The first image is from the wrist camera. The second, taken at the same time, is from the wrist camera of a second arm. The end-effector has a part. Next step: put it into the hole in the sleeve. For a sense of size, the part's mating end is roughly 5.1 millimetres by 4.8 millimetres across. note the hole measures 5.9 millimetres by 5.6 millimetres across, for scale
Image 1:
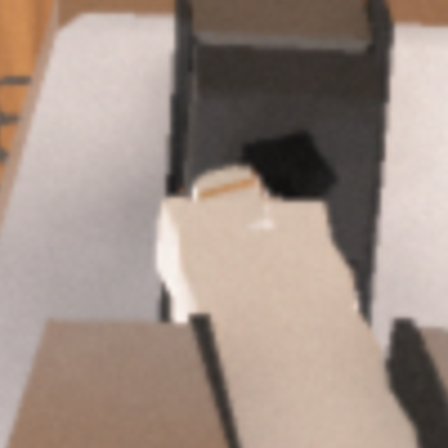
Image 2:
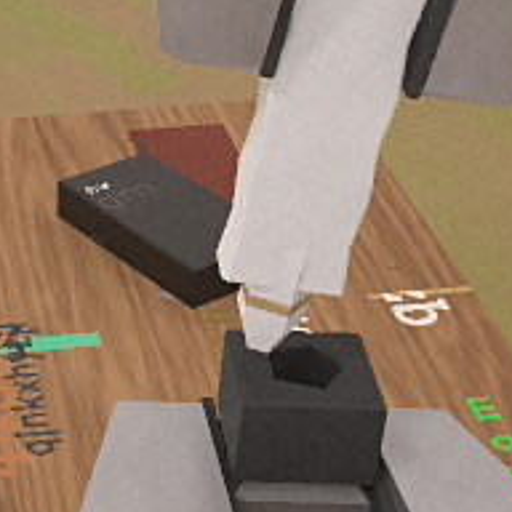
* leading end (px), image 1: (223, 186)
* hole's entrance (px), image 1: (284, 178)
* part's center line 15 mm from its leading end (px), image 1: (265, 314)
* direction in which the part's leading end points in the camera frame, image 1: [0.01, -0.41, 0.91]
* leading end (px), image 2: (260, 343)
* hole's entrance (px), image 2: (304, 364)
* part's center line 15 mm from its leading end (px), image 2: (307, 165)
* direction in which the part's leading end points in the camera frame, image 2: [-0.14, 0.87, 0.48]
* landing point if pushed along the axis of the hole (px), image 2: (257, 362)
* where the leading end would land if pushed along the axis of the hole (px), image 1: (222, 173)

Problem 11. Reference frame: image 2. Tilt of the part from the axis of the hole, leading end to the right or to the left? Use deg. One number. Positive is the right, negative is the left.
-6

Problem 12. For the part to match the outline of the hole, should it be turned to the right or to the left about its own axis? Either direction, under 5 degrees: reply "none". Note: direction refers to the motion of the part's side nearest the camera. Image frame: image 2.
none
